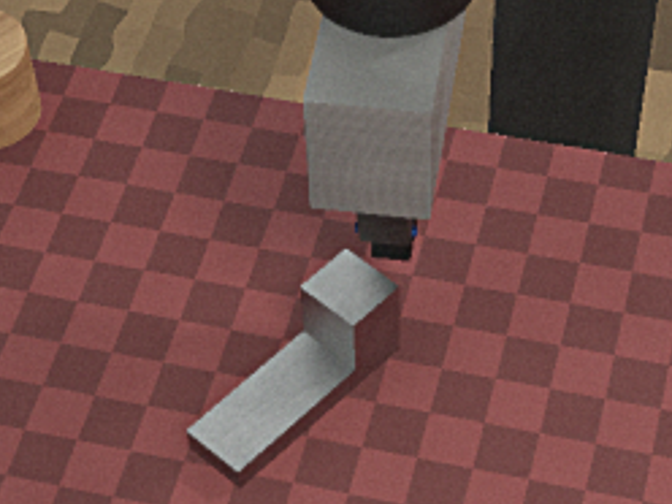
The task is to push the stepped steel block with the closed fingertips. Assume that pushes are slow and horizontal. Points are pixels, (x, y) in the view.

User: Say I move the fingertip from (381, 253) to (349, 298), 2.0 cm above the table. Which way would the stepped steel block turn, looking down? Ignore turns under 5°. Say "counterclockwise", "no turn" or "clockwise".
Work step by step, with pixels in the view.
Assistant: In the view, it goes mostly down.
The center of mass is at (317, 356). Projected to the push's height, it's at (316, 346).
The push's line passes through the center of mass.
Pushing down, through the center of mass, slides it with almost no turn.
Answer: no turn
